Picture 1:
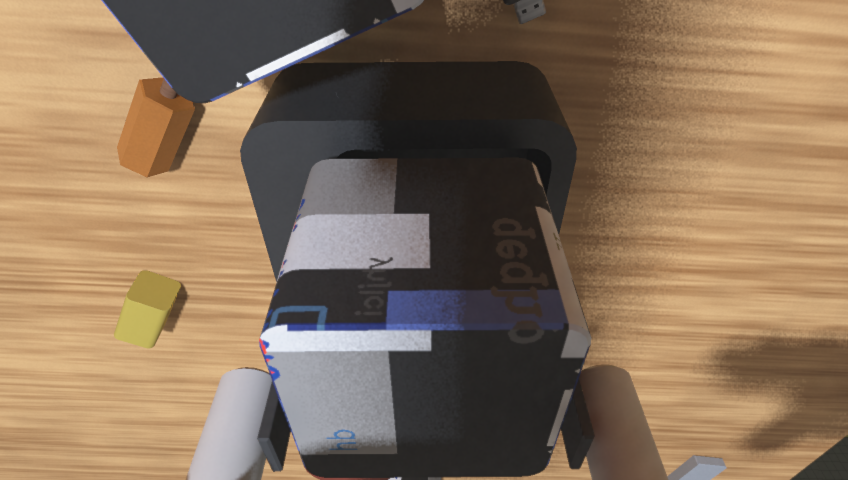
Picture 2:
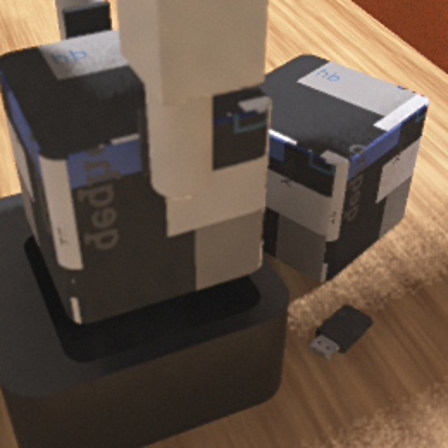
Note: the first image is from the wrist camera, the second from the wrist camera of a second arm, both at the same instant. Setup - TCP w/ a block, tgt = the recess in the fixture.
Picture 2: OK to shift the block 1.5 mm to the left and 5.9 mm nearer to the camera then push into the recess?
Yes. It's already straight, so go ahead.

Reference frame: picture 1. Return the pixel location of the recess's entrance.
[440, 234]

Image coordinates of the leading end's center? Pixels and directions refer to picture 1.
[424, 244]

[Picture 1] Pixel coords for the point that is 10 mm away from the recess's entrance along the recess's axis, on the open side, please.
[442, 256]

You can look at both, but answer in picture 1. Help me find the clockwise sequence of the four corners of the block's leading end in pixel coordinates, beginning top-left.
[309, 160], [537, 158], [512, 308], [337, 310]

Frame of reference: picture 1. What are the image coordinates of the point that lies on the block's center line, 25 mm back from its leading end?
[424, 309]

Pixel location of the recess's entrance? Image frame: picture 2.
[136, 268]

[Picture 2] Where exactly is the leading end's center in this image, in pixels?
[138, 237]

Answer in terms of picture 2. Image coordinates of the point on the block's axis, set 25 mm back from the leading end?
[132, 171]

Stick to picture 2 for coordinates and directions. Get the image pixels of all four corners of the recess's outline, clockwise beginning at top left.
[19, 237], [187, 191], [268, 303], [70, 368]

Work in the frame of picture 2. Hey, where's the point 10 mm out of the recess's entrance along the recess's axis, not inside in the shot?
[134, 244]

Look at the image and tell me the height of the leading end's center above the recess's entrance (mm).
8.0

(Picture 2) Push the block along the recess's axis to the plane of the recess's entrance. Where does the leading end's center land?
[140, 256]

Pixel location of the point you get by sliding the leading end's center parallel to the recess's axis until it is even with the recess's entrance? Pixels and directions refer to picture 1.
[424, 227]
